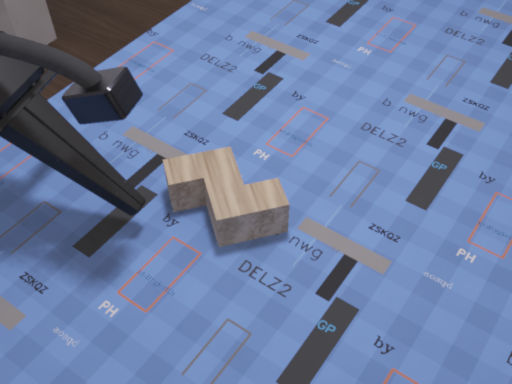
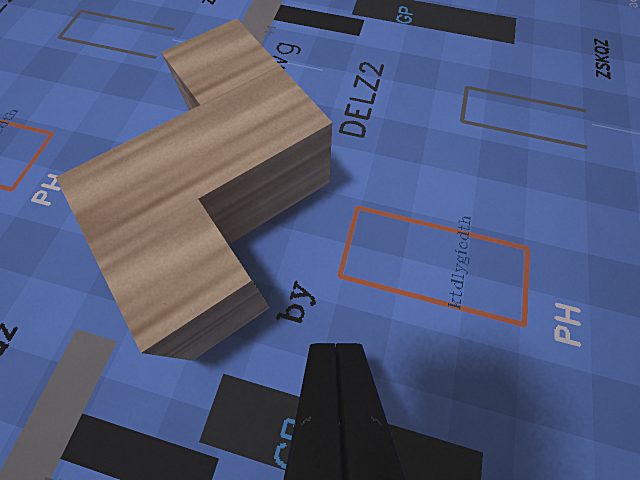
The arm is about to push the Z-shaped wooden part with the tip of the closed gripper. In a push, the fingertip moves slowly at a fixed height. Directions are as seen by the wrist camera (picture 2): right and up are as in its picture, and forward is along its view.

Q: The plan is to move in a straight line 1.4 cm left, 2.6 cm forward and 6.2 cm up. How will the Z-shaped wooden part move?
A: It slides, and turns counterclockwise by about 20° (seen from above).
